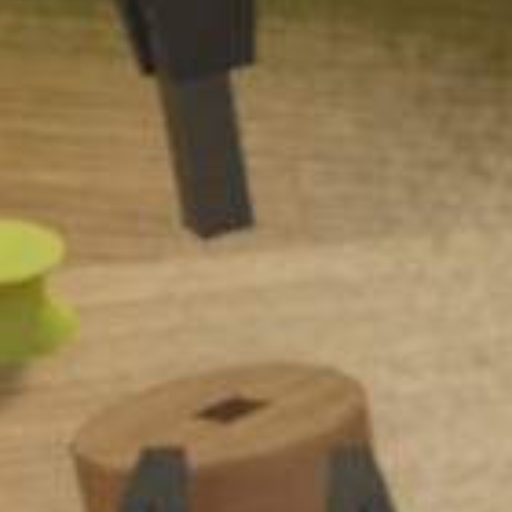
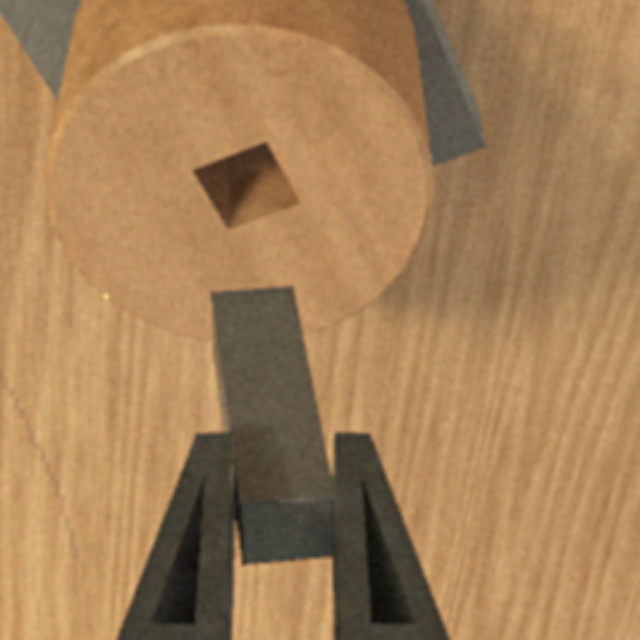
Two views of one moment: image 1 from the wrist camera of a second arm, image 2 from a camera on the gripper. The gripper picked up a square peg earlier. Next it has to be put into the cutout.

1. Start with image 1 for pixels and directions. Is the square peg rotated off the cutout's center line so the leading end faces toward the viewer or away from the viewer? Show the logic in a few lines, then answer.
If it were straight, the square peg would be seen about 77° from end-on
It's seen about 70° from end-on
Its back end leans 77 - 70 = 7° toward the viewer, so its leading end points away from the viewer
So: Away

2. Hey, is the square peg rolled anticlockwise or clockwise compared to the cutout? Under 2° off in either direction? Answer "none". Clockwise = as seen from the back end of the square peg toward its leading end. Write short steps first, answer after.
Across its leading end, its midline runs from [192, 234] to [245, 219]
Matched to the cutout, that would run from [199, 237] to [239, 217]
So it's rolled about 25° clockwise
So: Clockwise

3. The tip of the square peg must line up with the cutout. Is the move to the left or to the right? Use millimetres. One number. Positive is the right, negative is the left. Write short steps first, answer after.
Leading end at [219, 227], cutout at [231, 409]
Gap along the axis ≈ 27.2 mm
Pushed straight in, it lands at [254, 405]
Its miss has a component of 23.4 px to the right
Scale that way ≈ 6.81 px/mm
Offset = 23.4 / 6.81 = 3.4 mm
So: -3.4

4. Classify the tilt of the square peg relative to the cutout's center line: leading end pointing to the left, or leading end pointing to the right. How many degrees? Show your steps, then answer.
Leading end at [219, 227]
20 mm back along its center line: [195, 91]
If it were straight, that would be at [192, 88]
The difference has a component of 2.3 px to the right
At about 7.26 px/mm, that's 2.3 / 7.26 = 0.3 mm
Its back end leans asin(0.3 / 20) = 1° that way, so its leading end points to the left
So: Left, 1°
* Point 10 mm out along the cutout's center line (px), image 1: [218, 345]
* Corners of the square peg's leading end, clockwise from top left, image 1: [183, 227], [235, 212], [255, 227], [202, 242]
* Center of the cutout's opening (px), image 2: [246, 186]
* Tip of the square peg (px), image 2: [252, 318]
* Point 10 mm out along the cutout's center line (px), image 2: [245, 240]
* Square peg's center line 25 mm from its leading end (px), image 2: [283, 505]
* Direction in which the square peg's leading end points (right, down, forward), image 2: [-0.12, -0.70, 0.70]
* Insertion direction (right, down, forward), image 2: [0.00, -0.69, 0.72]
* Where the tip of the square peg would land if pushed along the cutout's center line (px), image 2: [255, 162]

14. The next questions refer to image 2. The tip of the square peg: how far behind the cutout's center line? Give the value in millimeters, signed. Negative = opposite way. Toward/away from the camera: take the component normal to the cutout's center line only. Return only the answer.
-3.3
